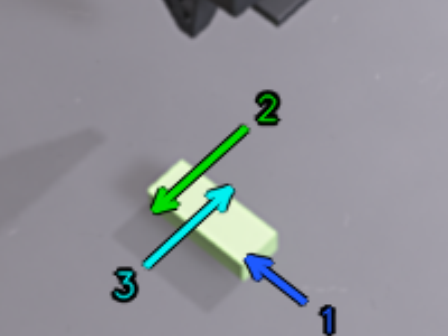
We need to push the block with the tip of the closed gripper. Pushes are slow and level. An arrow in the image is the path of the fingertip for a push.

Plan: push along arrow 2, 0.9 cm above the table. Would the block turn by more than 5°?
Yes.
